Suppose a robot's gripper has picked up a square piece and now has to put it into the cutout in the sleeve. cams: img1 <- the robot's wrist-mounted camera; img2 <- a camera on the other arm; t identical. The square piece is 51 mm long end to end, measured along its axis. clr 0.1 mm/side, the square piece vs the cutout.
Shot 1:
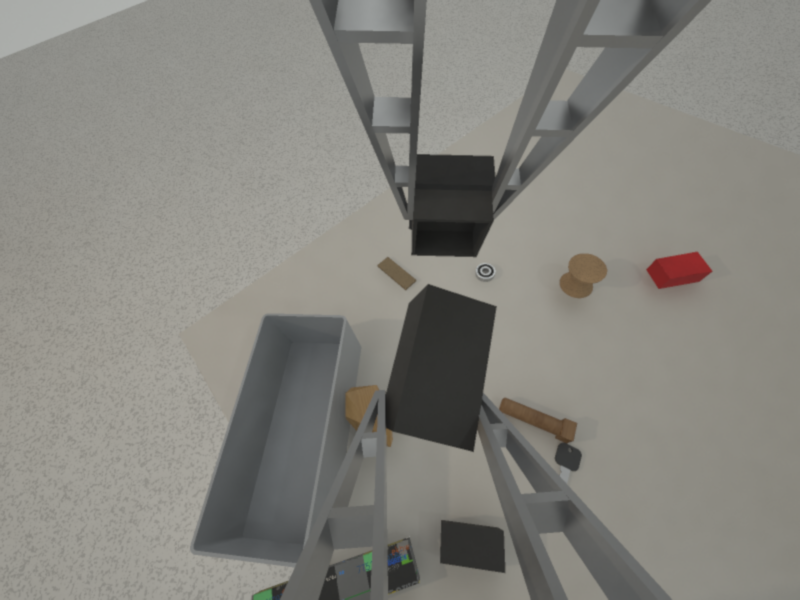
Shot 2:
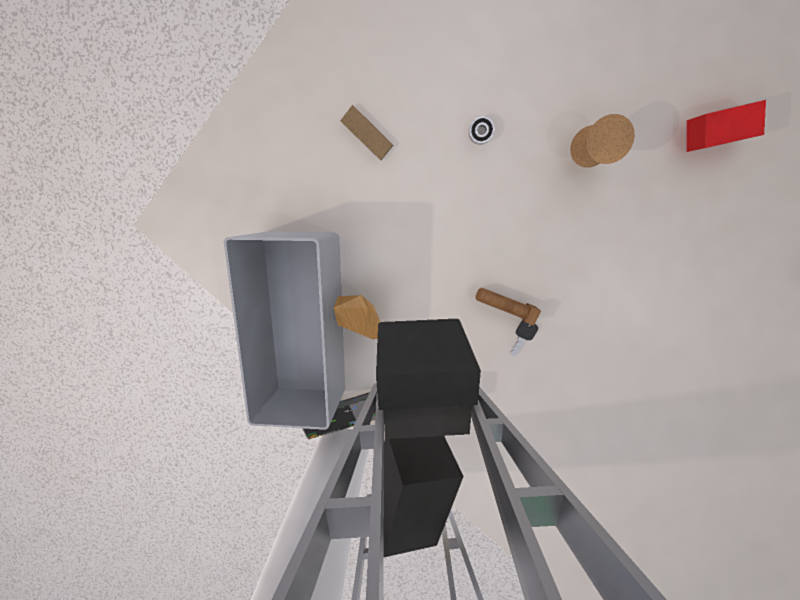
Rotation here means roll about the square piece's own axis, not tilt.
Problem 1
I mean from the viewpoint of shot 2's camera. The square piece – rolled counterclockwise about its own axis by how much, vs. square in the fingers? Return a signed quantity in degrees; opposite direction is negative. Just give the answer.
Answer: 14
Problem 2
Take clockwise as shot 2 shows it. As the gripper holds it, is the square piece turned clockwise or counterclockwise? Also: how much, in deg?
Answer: 14° counterclockwise
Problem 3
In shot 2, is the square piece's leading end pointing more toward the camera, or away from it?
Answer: toward
